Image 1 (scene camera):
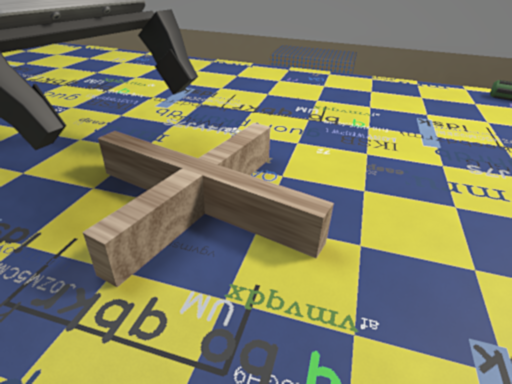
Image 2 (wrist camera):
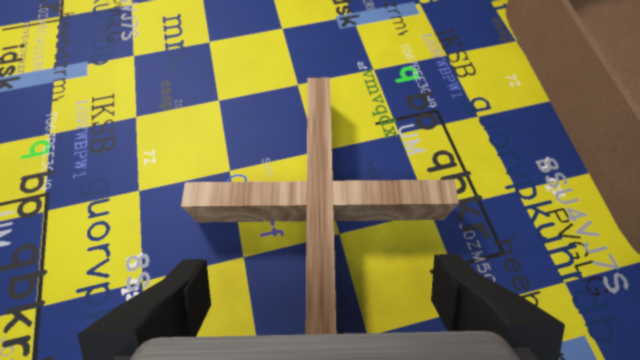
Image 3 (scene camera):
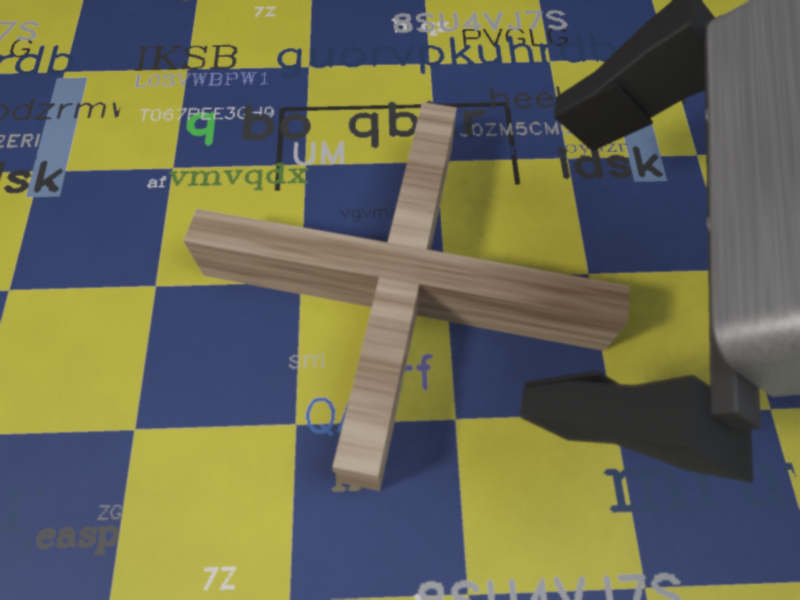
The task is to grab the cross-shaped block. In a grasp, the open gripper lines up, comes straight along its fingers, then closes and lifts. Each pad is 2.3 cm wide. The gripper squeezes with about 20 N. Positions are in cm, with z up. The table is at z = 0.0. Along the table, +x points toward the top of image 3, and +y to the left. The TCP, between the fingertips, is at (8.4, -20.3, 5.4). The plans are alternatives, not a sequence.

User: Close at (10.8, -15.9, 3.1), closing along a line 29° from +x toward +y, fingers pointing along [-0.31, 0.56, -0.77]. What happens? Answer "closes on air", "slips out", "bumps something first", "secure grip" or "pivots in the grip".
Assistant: slips out

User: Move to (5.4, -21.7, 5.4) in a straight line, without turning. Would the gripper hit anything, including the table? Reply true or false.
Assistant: false

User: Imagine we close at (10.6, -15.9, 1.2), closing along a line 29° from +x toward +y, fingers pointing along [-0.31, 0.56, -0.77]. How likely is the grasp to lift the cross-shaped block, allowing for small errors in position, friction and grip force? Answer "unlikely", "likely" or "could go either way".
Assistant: unlikely

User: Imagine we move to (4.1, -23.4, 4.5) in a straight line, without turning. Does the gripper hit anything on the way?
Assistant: No

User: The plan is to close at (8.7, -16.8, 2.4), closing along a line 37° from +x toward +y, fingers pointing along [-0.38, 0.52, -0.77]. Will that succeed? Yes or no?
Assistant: No

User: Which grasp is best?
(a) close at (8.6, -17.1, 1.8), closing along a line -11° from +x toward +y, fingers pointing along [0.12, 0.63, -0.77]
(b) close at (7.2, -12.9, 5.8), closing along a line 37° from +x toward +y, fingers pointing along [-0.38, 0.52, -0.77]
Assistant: (a)

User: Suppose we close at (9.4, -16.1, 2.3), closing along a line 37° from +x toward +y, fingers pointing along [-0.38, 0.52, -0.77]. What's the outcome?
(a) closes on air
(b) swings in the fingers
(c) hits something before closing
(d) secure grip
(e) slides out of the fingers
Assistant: e

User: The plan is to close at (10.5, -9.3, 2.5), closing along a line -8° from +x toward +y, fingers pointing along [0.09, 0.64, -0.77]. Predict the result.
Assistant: It's held firmly, and lifts cleanly.

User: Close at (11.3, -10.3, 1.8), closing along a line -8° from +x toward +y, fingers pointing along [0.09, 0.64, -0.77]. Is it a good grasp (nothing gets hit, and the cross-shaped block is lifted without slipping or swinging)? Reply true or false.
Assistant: true

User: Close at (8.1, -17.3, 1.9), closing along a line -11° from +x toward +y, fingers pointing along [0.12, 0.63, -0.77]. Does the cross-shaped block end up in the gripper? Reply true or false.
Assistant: true
